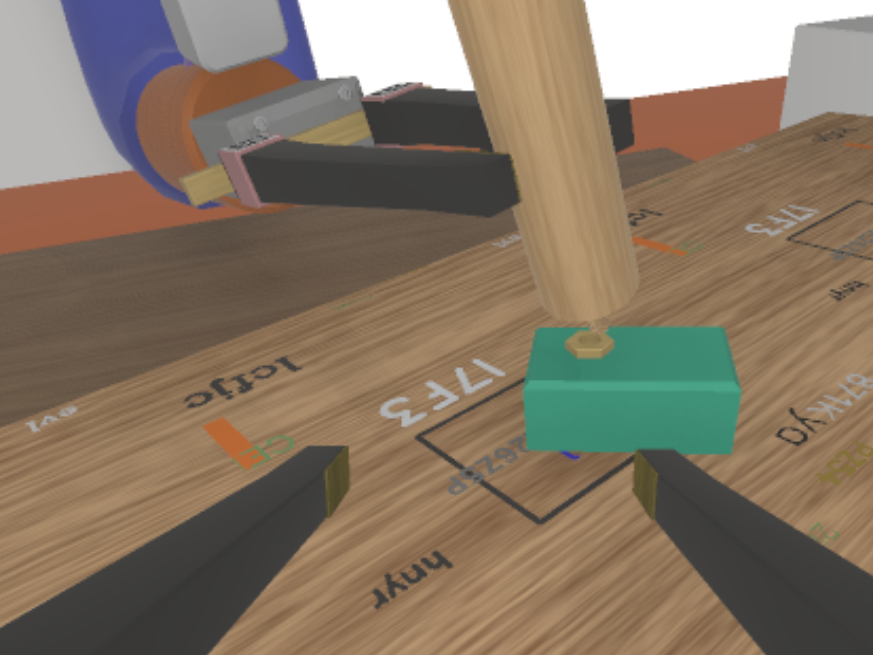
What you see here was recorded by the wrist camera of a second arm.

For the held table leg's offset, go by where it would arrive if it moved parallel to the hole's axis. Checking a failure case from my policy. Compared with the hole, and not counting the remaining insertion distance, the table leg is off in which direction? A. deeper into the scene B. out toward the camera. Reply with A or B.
B
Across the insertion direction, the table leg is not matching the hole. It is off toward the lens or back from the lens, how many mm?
Toward the lens, 3 mm.
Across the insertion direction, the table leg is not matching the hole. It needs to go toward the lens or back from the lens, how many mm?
Back from the lens, 3 mm.
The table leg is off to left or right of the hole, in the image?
Right
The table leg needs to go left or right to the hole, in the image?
Left
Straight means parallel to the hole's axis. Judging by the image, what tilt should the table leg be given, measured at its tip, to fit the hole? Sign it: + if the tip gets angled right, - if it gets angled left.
-11°
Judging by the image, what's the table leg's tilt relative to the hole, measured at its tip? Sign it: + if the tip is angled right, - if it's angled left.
11°
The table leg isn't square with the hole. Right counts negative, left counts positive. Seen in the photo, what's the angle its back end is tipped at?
11°
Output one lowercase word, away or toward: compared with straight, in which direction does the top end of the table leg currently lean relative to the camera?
toward
